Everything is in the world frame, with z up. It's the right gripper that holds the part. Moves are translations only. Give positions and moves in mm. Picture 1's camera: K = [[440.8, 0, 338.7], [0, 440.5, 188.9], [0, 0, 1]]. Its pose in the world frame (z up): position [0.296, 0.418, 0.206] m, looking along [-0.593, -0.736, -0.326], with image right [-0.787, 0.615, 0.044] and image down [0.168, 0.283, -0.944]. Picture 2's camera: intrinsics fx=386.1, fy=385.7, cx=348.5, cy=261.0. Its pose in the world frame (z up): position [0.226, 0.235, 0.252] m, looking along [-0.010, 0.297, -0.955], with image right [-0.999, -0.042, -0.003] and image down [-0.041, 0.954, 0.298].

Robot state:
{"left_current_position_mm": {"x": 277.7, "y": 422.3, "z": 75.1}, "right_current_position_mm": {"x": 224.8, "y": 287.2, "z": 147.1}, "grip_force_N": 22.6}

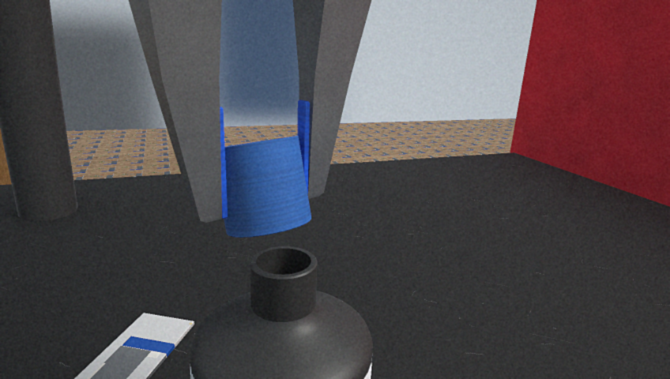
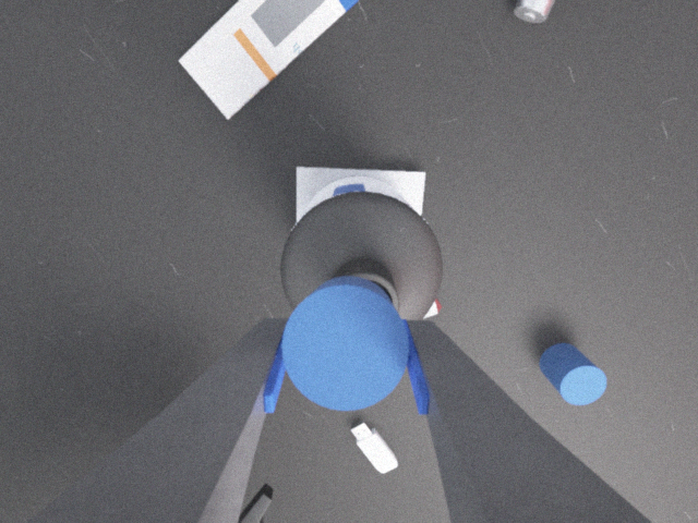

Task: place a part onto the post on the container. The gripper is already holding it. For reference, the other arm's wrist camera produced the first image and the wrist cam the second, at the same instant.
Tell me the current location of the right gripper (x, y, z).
{"x": 224.8, "y": 287.2, "z": 147.1}
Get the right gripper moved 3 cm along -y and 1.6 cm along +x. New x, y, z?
{"x": 240.8, "y": 257.2, "z": 147.1}
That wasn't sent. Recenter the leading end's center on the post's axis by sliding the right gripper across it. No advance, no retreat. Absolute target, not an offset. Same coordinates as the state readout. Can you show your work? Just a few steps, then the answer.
Now at {"x": 224.8, "y": 287.2, "z": 147.1}
Move by {"x": -5.5, "y": 0.7, "z": 0.0}
x: 224.8 - 5.5 = 219.3
y: 287.2 + 0.7 = 287.9
z: 147.1 + 0.0 = 147.1
Final answer: {"x": 219.3, "y": 287.9, "z": 147.1}
